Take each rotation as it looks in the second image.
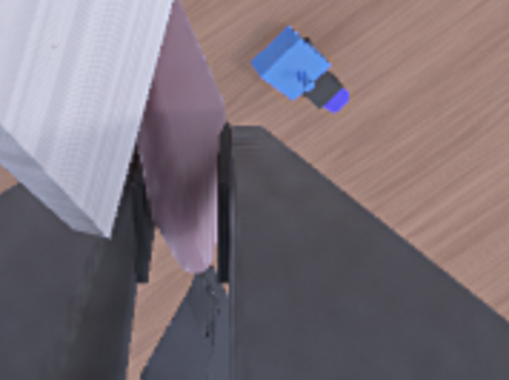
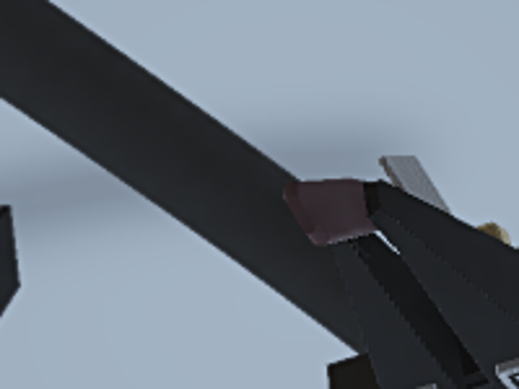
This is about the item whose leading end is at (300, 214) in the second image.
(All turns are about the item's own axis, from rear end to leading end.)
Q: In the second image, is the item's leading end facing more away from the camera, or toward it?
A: Toward
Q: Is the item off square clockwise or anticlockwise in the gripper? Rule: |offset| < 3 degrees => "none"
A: Anticlockwise
